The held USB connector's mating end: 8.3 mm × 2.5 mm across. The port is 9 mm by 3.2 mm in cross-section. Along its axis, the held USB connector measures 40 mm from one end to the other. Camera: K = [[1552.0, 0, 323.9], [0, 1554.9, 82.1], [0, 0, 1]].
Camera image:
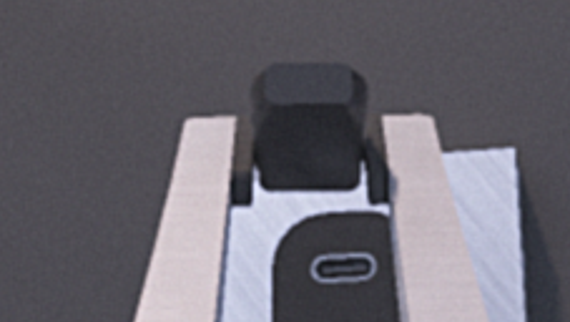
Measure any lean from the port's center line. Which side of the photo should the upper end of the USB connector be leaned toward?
The left.

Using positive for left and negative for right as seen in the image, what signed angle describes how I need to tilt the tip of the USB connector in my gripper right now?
-11.3°

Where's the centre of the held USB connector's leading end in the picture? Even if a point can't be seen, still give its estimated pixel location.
(309, 183)

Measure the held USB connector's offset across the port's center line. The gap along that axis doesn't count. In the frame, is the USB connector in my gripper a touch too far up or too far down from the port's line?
up

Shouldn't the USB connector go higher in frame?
No

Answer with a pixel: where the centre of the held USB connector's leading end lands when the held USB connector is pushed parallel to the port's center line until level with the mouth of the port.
(356, 247)

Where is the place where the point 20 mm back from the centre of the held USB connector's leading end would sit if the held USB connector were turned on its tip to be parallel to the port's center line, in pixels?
(276, 138)

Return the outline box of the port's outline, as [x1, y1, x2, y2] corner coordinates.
[314, 256, 372, 279]

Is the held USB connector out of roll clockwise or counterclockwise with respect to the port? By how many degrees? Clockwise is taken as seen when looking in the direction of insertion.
clockwise, 0.2 degrees

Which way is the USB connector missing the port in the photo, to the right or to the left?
It's missing it to the right.

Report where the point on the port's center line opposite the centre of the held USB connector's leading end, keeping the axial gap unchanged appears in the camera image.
(294, 207)

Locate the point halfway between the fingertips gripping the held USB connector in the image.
(309, 129)
